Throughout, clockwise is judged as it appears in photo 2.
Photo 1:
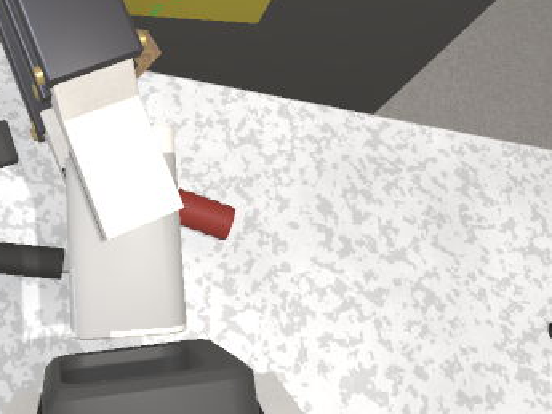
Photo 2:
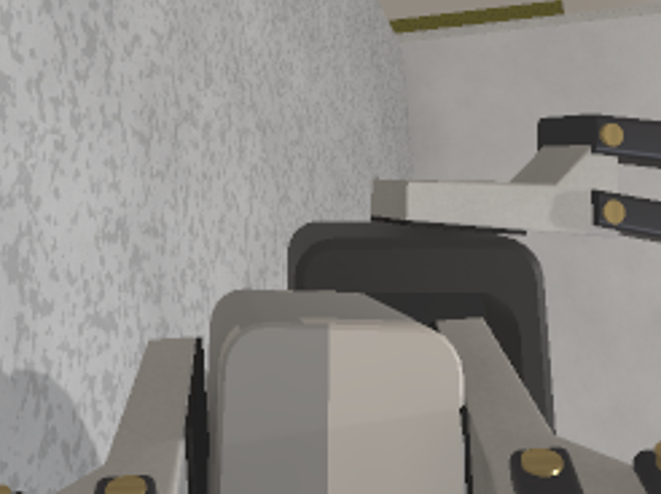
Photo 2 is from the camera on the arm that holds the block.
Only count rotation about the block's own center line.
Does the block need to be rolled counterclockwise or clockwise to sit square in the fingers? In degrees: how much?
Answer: 6° counterclockwise
